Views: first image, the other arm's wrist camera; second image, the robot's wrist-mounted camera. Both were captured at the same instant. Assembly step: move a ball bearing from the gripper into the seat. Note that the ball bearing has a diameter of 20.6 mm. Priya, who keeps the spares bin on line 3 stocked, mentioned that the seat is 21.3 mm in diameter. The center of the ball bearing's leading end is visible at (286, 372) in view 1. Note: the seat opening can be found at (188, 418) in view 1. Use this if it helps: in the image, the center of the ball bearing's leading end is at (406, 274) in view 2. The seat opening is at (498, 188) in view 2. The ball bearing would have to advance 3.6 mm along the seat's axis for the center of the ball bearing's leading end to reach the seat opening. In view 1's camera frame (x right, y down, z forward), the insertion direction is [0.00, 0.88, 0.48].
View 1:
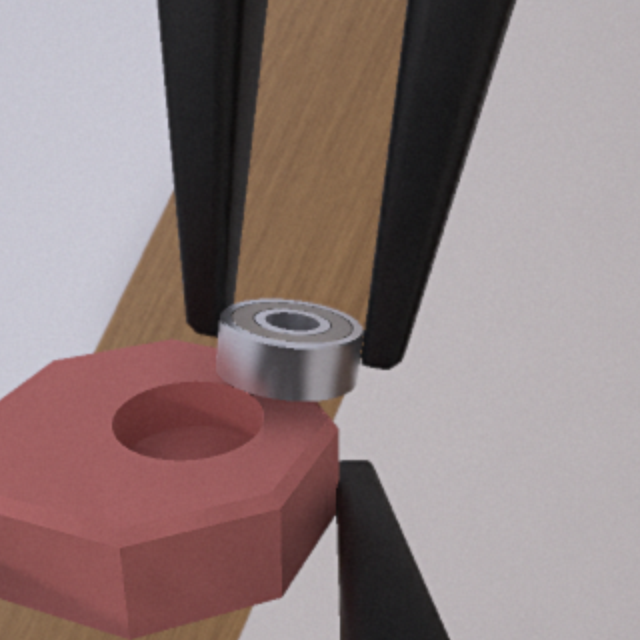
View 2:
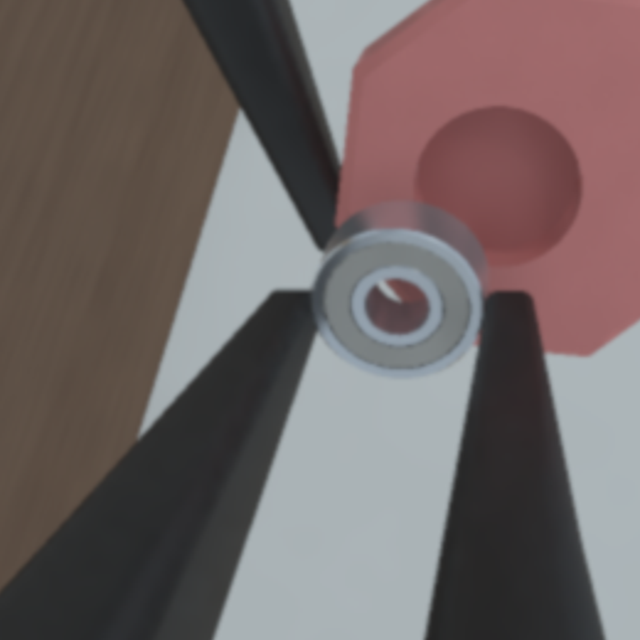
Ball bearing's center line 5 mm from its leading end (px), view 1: (290, 340)
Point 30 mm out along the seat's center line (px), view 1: (174, 215)
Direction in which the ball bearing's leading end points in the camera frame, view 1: [-0.11, 0.93, 0.36]
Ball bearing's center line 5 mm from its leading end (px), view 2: (400, 295)
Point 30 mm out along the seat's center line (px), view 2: (500, 269)
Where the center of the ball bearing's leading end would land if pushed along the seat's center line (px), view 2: (408, 265)
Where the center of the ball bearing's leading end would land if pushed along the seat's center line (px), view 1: (286, 394)
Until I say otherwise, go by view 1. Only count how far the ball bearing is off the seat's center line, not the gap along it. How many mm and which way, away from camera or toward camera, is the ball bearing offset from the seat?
6 mm away from the camera.
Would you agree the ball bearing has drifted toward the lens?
No
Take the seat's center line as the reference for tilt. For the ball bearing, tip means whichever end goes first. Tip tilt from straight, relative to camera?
7° toward the camera.
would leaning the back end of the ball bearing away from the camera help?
no
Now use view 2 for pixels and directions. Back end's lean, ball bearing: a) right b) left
b
